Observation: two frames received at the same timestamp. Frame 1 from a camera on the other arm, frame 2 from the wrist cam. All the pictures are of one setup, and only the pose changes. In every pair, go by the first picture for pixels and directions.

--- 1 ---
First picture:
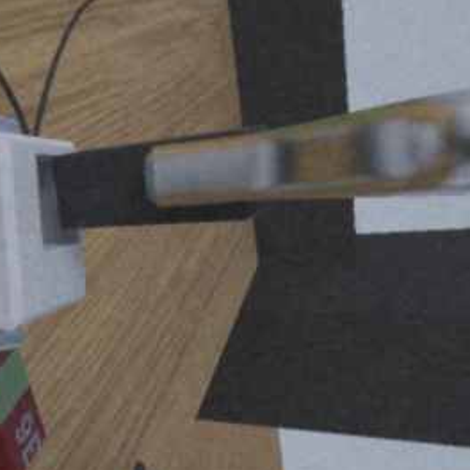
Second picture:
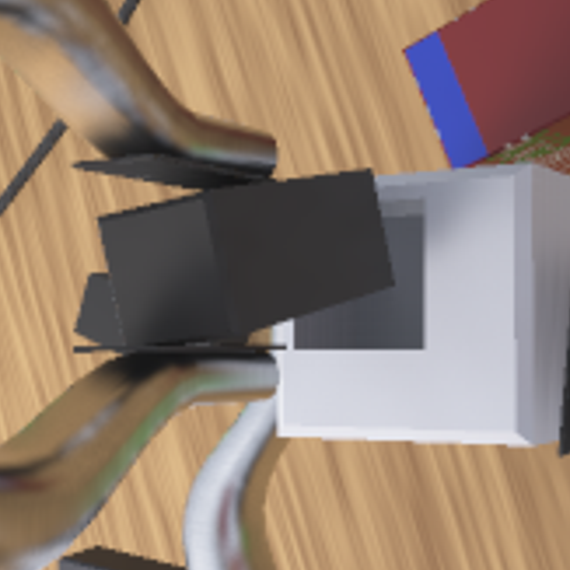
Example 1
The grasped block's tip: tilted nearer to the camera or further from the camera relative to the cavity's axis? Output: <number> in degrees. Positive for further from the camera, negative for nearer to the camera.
10.1

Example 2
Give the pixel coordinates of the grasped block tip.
[73, 188]

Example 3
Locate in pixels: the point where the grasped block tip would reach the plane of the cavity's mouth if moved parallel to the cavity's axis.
[67, 188]

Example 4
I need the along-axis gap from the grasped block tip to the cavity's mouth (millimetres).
1.5 mm

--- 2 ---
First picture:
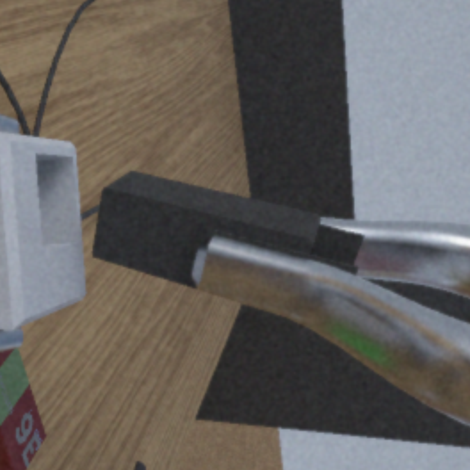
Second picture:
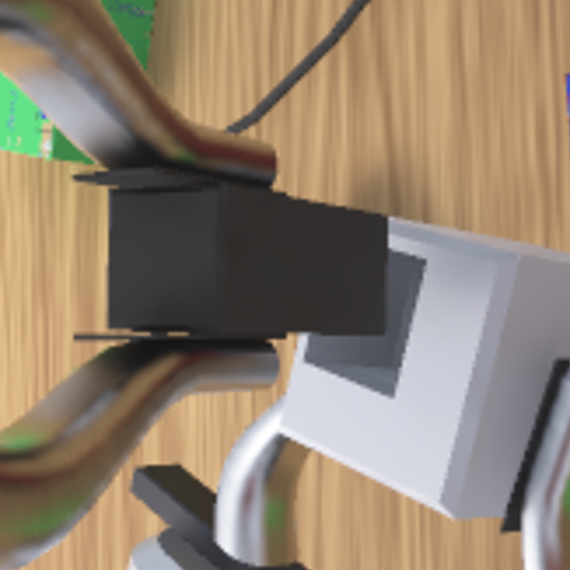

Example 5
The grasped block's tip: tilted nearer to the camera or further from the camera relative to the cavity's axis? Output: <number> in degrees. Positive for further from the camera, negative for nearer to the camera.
-0.8

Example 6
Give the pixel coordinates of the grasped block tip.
[109, 212]

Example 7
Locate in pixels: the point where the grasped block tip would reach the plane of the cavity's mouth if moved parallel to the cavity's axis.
[69, 215]

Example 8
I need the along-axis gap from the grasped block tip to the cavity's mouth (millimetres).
9.6 mm

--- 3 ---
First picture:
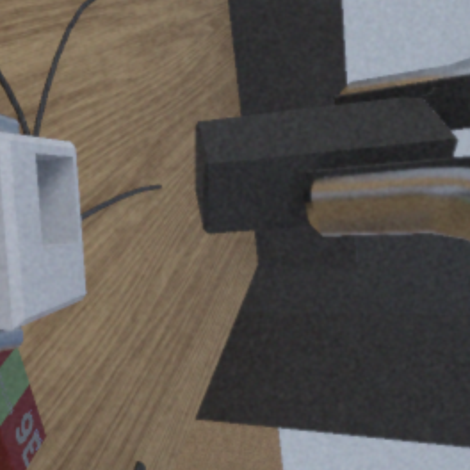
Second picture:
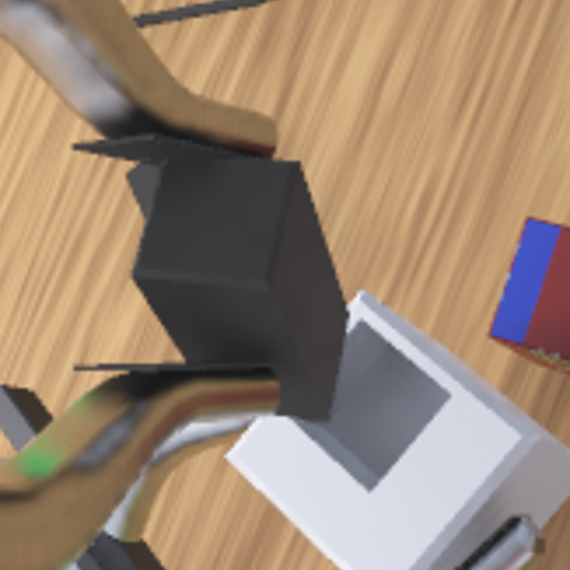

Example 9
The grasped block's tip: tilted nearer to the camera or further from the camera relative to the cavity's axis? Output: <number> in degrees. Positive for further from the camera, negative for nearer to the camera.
-17.0

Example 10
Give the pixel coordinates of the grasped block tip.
[198, 177]

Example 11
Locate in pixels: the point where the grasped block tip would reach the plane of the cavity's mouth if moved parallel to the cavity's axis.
[57, 191]

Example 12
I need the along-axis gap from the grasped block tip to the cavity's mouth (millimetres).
30.3 mm

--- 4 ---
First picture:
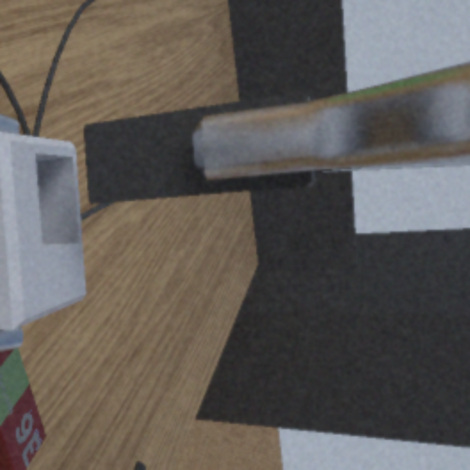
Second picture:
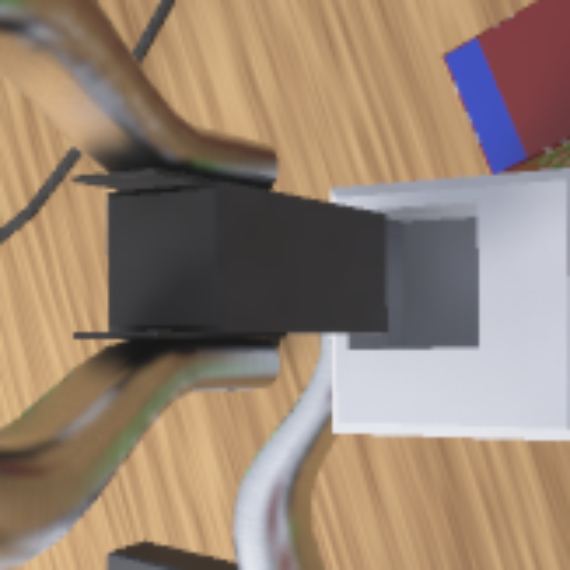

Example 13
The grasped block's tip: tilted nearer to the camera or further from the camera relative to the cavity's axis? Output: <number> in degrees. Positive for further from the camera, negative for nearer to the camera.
0.0

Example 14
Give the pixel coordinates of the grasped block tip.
[98, 165]

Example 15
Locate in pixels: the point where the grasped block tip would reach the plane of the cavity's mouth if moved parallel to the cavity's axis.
[56, 170]

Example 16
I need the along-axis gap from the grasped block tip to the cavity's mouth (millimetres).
9.7 mm
